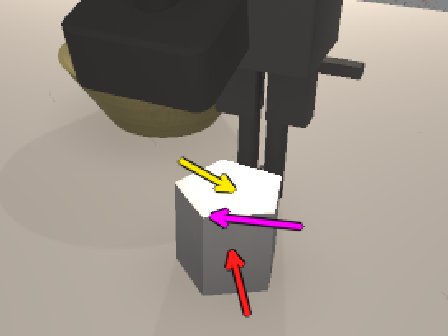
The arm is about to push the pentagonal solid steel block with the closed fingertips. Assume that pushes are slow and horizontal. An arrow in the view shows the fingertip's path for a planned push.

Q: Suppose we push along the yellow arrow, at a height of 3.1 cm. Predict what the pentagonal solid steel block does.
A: It slides, and turns clockwise by about 25° (seen from above).
